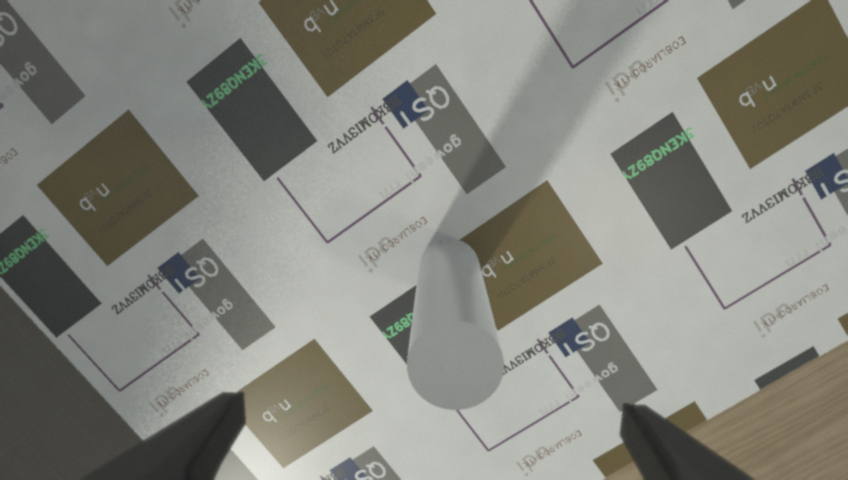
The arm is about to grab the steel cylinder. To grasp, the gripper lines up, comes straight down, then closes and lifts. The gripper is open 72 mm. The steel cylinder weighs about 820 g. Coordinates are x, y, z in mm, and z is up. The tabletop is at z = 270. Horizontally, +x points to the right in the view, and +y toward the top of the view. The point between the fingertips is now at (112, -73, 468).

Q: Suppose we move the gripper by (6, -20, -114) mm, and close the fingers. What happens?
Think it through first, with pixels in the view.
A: Open fingertips: (359, 302) and (538, 307)
Their height above the table: 84 mm
Way in: clear.
The fingers overlap it by 35 mm from their tips.
Width at the pads: 31 mm
Once gripped, the pads press on it head-on.
Weight: about 820 g
Center of mass: (451, 305), 10 mm horizontally from the middle of where it's gripped
The pads can hold that.
Answer: It's held firmly, and lifts cleanly.

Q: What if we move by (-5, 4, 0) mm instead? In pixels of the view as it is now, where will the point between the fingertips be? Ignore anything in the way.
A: (405, 396)

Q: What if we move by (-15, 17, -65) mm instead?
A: (385, 244)
